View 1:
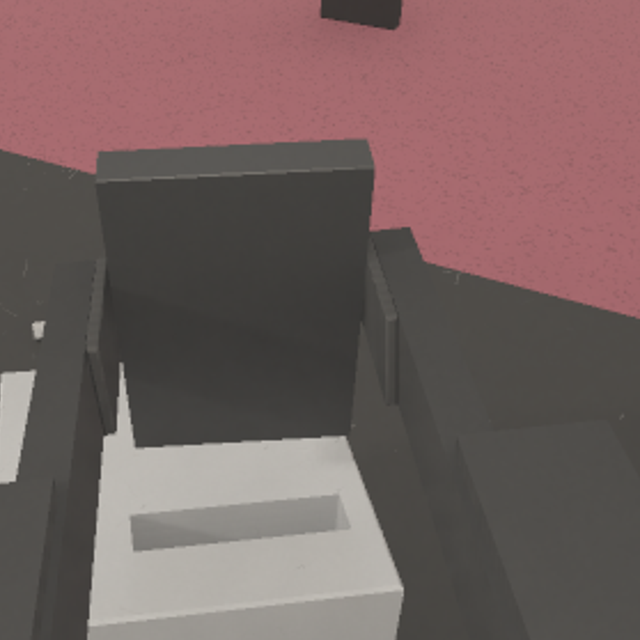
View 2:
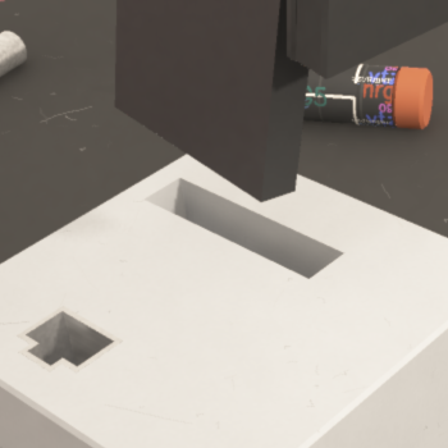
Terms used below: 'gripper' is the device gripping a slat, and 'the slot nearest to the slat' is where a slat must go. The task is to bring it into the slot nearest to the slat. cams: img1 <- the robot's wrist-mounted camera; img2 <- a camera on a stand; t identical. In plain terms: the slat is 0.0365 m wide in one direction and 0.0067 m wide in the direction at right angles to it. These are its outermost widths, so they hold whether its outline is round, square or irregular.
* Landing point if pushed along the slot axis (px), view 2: (215, 239)
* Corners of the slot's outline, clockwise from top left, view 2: (143, 199), (179, 177), (344, 253), (309, 279)
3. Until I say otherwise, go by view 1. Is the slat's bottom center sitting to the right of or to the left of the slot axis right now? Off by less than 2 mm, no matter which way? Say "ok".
ok
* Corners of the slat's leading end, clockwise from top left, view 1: (135, 417), (344, 405), (349, 436), (135, 449)
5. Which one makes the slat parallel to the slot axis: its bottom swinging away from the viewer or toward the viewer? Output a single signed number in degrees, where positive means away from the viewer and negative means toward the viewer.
-11
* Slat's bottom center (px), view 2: (201, 148)
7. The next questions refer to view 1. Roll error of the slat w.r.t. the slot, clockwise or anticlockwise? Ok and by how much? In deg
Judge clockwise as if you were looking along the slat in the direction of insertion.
6° clockwise
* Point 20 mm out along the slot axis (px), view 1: (243, 436)
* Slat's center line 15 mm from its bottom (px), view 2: (206, 57)
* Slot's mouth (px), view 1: (240, 522)
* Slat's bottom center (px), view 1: (241, 427)
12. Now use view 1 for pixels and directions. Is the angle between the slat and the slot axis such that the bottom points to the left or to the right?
Right
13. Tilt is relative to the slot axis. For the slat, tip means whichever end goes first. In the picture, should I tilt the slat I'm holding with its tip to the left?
Yes
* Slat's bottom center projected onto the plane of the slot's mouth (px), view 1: (238, 499)
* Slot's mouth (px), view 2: (240, 225)
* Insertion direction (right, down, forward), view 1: [-0.03, 0.85, 0.53]
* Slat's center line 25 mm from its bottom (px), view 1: (238, 326)
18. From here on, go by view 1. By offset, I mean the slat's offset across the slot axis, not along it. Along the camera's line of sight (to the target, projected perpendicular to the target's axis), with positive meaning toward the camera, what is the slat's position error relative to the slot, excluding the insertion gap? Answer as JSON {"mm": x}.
{"mm": -5.4}
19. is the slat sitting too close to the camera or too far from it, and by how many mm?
too far from the camera, 5.4 mm
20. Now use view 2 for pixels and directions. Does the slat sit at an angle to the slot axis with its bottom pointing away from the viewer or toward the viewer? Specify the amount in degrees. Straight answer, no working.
3° toward
